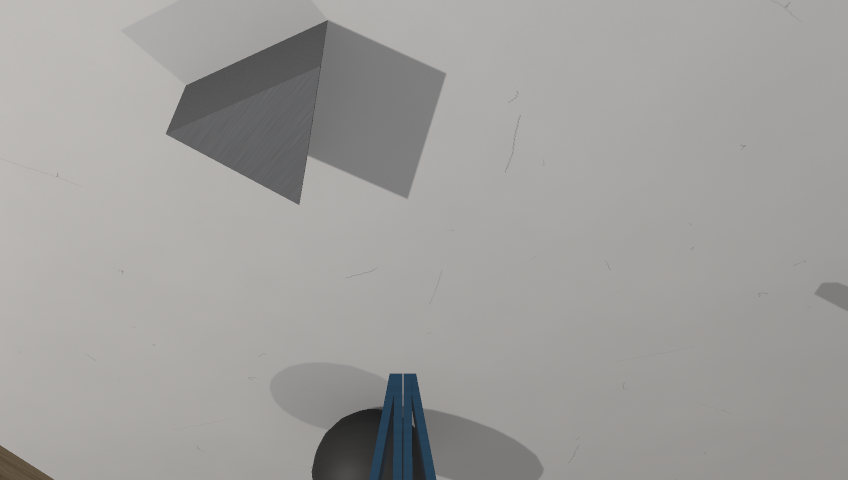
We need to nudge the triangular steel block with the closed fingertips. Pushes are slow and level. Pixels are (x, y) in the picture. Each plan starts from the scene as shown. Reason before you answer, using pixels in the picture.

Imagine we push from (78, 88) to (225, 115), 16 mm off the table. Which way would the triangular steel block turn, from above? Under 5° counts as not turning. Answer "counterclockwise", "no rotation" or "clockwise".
Center of mass: (267, 114)
The line of the push goes through the center of mass.
The fingertip meets that side 52° from head-on, so it slides along it, and the force ends up right of the center of mass.
That turns it counterclockwise.
Answer: counterclockwise

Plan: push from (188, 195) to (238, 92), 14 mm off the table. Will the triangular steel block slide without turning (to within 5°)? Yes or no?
Center of mass: (267, 114)
Looking along the push, its line passes 10 mm left of the center of mass.
Pushing on the left turns it clockwise.
Answer: No

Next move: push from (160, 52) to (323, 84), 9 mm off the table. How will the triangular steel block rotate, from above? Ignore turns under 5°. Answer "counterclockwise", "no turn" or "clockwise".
Center of mass: (267, 114)
Looking along the push, its line passes 11 mm left of the center of mass.
Pushing on the left turns it clockwise.
Answer: clockwise

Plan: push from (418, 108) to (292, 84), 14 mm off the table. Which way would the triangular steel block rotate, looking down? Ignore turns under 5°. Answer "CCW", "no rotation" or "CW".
Center of mass: (267, 114)
Looking along the push, its line passes 13 mm right of the center of mass.
Pushing on the right turns it counterclockwise.
Answer: CCW

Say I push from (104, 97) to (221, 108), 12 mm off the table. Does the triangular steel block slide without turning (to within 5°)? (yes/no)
Center of mass: (267, 114)
The line of the push goes through the center of mass.
That leaves almost no lever to turn it.
Answer: yes
